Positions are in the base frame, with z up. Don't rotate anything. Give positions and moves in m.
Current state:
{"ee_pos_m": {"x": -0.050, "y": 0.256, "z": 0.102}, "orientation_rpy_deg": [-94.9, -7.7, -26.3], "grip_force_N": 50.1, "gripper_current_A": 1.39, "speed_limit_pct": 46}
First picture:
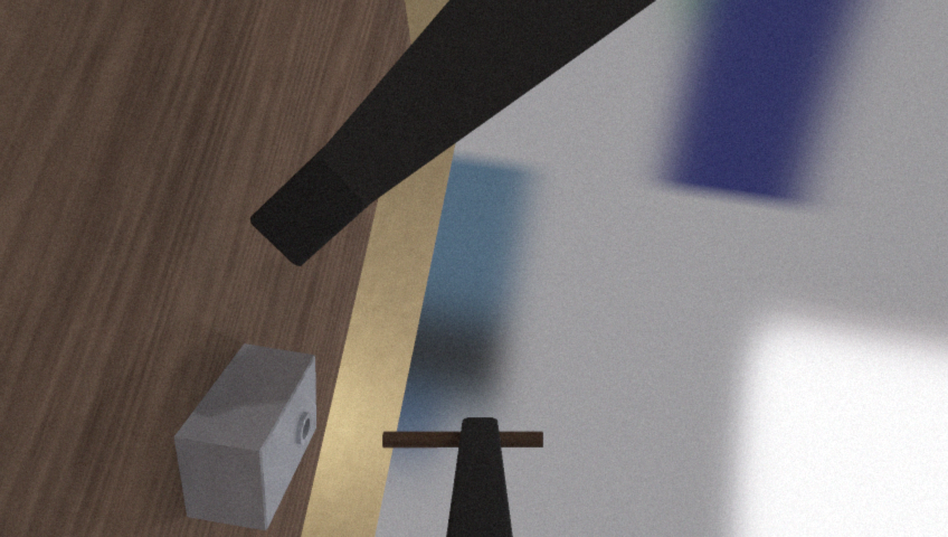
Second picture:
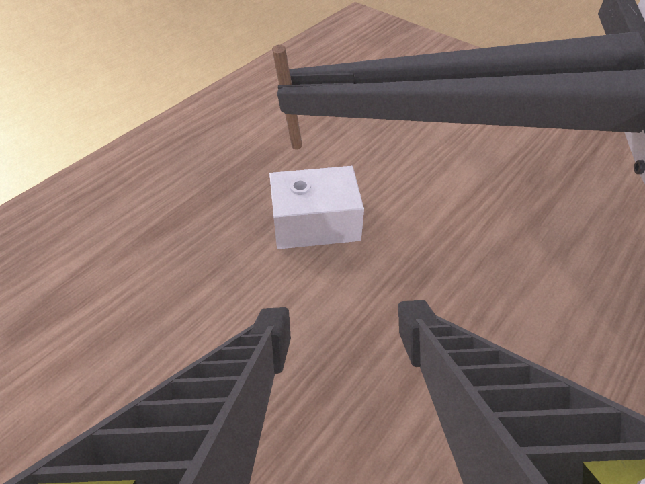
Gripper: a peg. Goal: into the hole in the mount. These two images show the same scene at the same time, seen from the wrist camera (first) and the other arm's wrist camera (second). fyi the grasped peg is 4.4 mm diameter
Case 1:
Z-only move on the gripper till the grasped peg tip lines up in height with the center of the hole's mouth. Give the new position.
{"x": -0.050, "y": 0.256, "z": 0.080}

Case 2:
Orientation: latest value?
[-94.9, -7.7, -26.3]
